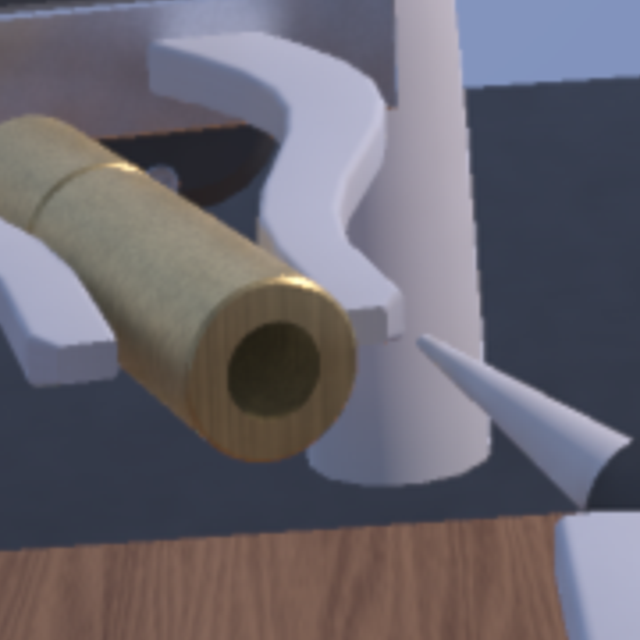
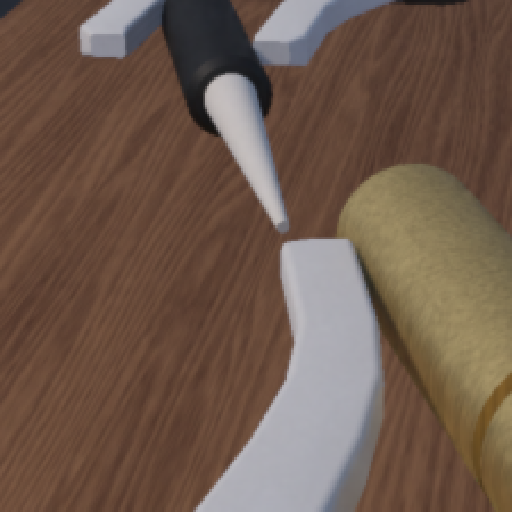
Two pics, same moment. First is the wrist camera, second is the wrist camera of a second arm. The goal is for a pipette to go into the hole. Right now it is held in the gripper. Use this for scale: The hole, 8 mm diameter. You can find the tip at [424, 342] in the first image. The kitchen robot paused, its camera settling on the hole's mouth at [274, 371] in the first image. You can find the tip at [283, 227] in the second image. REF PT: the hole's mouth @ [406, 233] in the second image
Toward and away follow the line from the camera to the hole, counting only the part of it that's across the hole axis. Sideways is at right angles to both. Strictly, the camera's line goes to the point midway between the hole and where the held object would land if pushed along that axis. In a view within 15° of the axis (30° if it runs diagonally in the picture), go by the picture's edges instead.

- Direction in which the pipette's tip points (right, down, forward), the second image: [0.08, 0.19, -0.98]
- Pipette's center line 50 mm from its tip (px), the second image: [218, 69]
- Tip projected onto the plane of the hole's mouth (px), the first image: [413, 335]
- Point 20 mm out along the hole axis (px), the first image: [384, 453]
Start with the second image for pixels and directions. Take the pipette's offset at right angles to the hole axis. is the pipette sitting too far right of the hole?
no
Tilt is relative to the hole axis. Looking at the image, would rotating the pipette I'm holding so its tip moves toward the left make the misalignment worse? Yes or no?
Yes
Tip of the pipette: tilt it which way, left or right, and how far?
4° to the right
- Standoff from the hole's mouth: 1.9 mm
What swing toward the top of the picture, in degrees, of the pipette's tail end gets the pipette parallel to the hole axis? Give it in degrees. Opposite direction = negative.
-1
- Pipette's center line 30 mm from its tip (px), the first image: [593, 465]
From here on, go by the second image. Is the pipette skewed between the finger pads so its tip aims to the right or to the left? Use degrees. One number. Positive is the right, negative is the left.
21
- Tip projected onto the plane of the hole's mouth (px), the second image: [287, 234]
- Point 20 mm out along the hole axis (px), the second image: [352, 161]
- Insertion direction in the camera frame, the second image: [0.15, 0.17, -0.97]
